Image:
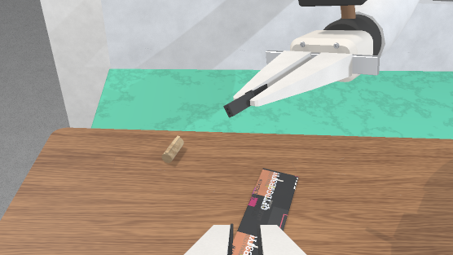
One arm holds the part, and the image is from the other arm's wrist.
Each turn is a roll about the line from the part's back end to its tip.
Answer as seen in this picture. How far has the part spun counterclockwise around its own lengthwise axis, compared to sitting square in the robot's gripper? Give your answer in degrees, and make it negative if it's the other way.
25
